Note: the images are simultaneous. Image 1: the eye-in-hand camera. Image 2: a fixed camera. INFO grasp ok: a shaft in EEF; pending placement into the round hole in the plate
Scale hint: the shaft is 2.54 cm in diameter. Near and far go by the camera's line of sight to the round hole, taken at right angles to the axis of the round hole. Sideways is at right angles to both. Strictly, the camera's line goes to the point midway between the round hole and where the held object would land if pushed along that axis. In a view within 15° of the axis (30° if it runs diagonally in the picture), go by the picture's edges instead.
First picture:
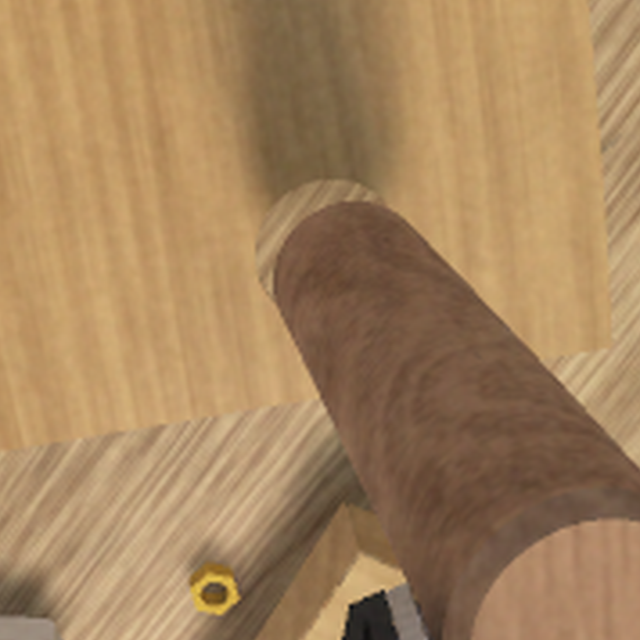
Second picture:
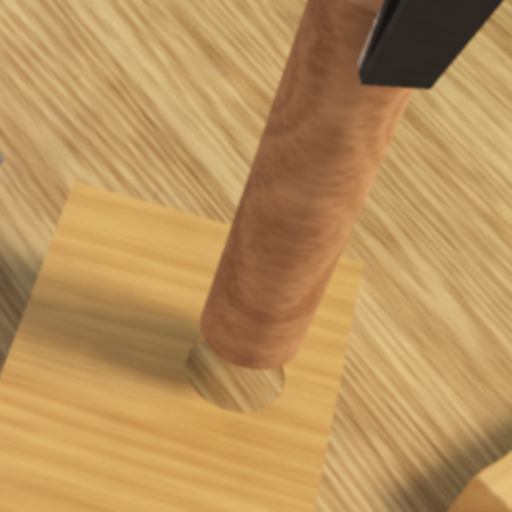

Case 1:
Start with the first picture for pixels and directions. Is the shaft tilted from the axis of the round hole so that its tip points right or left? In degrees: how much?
Left, 3°
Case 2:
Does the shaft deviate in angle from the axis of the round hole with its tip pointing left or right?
Left
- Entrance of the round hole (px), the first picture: (329,252)
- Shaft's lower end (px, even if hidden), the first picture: (349,275)
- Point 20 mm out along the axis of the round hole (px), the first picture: (348,290)
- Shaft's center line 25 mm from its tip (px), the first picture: (384,325)
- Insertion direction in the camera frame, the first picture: [-0.02, -0.38, 0.92]
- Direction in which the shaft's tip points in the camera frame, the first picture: [-0.06, -0.36, 0.93]
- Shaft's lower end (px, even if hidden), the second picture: (248,335)
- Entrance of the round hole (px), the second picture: (235,371)
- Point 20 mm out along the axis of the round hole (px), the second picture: (255,323)
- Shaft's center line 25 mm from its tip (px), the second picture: (275,266)
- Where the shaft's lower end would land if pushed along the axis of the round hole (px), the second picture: (235,367)
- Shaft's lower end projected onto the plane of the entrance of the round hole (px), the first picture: (336,250)
